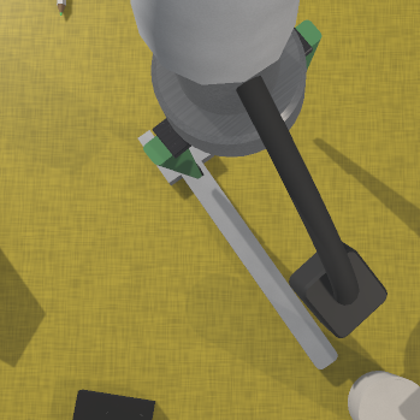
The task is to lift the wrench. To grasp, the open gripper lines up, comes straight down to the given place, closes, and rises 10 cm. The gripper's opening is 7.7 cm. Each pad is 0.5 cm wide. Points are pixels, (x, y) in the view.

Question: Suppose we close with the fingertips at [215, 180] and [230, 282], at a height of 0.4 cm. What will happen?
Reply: A finger hits the wrench on the way in.
